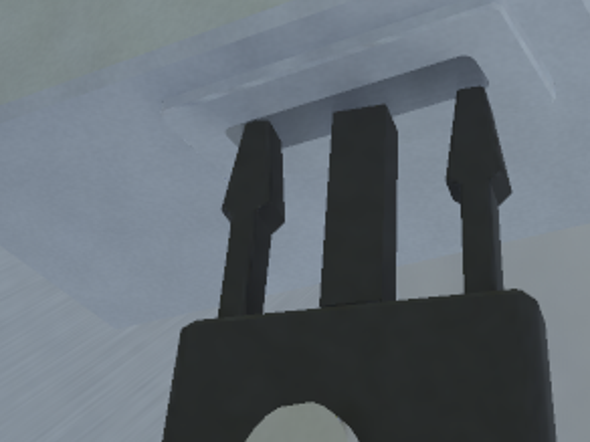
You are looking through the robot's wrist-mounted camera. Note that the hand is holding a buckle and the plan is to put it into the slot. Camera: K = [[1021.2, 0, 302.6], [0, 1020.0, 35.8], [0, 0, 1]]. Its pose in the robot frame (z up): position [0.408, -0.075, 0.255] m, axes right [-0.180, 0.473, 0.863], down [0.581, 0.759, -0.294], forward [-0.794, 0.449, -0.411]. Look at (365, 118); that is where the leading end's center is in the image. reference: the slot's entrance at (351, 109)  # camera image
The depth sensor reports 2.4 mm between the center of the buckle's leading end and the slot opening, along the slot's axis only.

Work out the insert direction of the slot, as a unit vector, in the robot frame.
[-0.98, -0.21, 0.00]
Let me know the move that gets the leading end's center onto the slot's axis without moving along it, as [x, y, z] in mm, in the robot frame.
[-0.1, 0.5, -2.1]
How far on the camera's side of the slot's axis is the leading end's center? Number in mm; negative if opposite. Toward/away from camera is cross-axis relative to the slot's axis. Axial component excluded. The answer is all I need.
1.5
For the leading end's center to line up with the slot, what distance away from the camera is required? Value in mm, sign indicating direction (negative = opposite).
1.5
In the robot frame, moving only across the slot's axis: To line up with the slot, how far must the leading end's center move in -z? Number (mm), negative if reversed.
2.1
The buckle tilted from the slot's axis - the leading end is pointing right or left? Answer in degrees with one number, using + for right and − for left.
0
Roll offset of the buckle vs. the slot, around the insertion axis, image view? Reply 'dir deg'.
cw 11
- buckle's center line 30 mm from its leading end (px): (354, 379)
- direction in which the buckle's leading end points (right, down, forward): [0.07, -0.73, 0.68]
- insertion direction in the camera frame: [0.07, -0.73, 0.68]
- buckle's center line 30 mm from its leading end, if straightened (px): (354, 379)
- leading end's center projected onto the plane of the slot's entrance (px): (366, 101)
